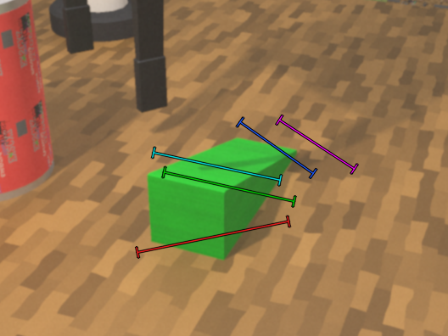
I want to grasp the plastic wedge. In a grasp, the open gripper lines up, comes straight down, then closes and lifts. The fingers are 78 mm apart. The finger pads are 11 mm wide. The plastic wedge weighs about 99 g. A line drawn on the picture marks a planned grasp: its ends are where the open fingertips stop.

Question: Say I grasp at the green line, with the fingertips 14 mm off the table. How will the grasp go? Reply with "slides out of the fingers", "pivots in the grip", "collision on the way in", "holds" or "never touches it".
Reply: holds
